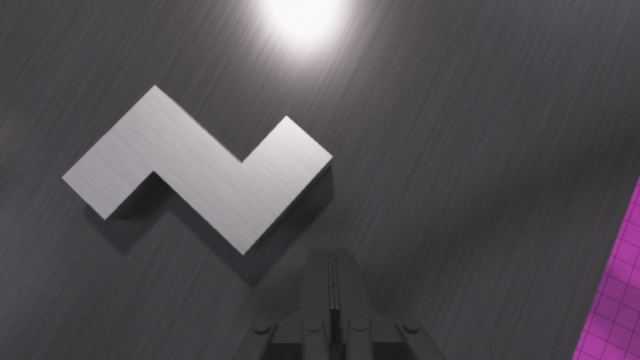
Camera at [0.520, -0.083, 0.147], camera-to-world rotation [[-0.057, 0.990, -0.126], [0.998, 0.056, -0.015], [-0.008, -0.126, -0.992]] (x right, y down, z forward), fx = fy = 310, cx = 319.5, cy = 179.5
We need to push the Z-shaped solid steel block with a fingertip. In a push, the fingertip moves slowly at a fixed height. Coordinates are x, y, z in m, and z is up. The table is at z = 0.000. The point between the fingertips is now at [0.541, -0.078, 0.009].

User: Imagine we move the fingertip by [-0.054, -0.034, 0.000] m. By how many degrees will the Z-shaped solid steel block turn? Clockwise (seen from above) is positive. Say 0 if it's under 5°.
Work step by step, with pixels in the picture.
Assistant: The push goes from [331, 270] to [263, 143].
In the picture, it goes mostly up.
The center of mass is at [204, 170].
The push's line passes right of the center of mass.
Pushing up, right of the center of mass, turns it counterclockwise.
Answer: -29

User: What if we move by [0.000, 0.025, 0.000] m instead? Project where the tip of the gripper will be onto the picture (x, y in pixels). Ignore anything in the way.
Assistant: [389, 273]
